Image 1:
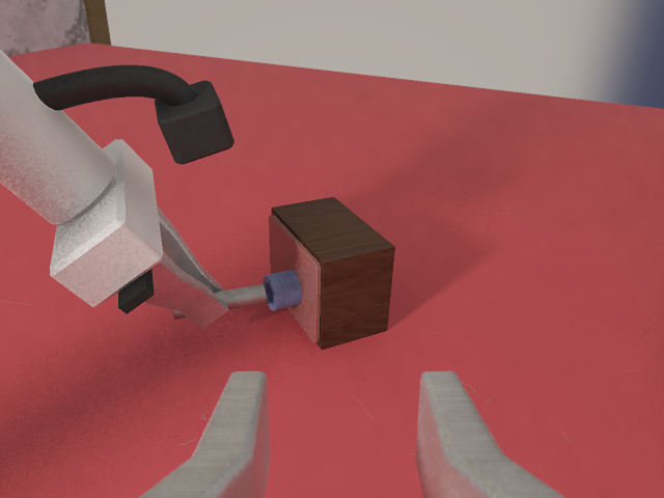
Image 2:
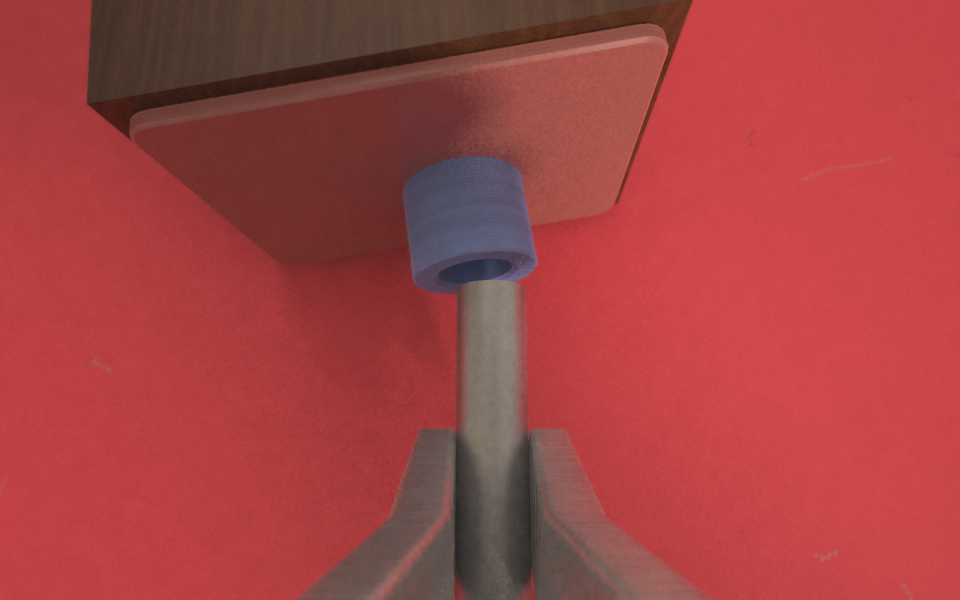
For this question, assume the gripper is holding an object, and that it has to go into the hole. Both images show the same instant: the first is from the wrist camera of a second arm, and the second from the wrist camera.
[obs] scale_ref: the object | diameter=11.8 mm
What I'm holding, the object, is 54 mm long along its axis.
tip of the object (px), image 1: [264, 293]
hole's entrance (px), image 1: [268, 293]
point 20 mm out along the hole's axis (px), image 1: [237, 300]
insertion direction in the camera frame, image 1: [0.89, -0.19, 0.41]
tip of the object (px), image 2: [491, 289]
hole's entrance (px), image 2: [475, 274]
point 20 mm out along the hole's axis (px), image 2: [493, 385]
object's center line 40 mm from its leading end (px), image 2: [493, 537]
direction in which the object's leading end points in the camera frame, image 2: [0.00, -0.97, 0.24]
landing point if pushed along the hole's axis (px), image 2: [487, 268]
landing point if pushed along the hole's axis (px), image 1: [270, 292]
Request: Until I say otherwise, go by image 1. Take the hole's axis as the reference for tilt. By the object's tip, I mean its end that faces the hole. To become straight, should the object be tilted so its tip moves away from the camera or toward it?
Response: It should be tilted so its tip moves away from the camera.
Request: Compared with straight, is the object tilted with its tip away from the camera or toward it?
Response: It's tilted with its tip toward the camera.
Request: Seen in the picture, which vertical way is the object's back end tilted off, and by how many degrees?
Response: Up, 3°
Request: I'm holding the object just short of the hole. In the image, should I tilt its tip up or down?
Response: Up
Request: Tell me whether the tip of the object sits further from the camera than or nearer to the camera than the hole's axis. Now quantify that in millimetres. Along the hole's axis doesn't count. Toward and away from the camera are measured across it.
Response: nearer, 3.2 mm
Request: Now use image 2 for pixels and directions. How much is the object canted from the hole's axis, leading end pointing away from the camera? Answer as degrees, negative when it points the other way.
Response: -2
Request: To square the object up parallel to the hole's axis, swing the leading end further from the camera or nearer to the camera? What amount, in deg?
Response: further, 2 degrees
